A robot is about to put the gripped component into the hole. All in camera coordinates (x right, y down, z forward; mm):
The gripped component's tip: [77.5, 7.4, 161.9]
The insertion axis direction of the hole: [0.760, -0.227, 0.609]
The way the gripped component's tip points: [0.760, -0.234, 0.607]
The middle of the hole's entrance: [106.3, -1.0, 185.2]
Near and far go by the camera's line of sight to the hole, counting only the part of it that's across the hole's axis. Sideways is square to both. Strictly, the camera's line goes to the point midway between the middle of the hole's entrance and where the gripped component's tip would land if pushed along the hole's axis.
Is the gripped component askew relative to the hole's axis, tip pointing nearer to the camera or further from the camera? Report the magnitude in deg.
0°

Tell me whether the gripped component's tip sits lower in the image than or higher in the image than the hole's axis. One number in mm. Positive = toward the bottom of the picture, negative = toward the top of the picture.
-0.2

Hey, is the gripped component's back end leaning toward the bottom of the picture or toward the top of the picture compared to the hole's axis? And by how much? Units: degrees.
0°
